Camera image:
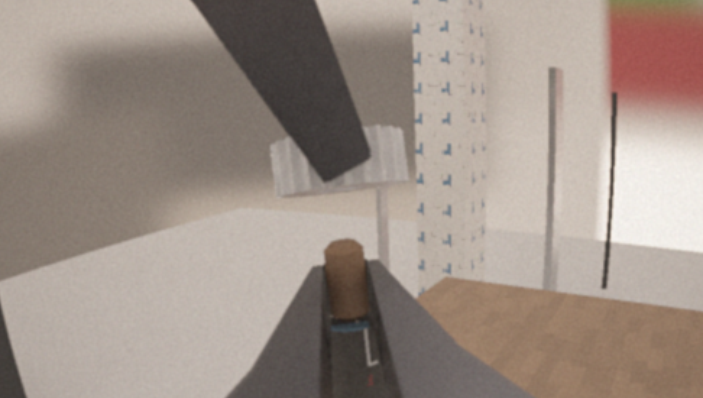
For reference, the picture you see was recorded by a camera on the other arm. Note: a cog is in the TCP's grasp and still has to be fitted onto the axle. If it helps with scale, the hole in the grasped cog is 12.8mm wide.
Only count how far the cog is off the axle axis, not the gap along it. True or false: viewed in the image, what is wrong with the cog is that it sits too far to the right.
True
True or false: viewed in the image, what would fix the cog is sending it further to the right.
False
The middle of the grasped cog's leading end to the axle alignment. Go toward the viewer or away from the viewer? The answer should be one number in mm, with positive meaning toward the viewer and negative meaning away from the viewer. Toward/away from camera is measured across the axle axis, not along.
+3
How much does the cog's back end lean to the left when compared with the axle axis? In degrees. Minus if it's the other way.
+1
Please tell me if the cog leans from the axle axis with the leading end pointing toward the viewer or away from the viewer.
Toward
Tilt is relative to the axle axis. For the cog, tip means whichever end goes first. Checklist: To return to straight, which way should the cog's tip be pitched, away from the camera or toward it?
The tip should be pitched 12° away from the camera.
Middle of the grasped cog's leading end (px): [342, 189]
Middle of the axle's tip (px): [342, 241]
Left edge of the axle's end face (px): [329, 243]
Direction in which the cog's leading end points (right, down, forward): [0.12, 0.99, 0.10]
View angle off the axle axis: 76 degrees
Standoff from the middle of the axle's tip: 14 mm
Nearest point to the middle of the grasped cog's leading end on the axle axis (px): [337, 191]
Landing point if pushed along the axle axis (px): [347, 238]
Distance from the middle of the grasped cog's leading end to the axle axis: 3 mm
